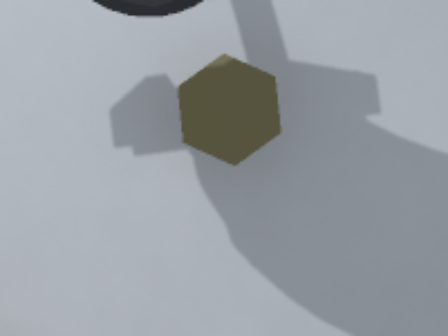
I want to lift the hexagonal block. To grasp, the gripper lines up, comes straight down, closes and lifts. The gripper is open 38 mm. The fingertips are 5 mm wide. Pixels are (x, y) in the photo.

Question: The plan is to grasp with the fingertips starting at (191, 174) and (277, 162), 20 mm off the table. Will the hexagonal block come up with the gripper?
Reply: No
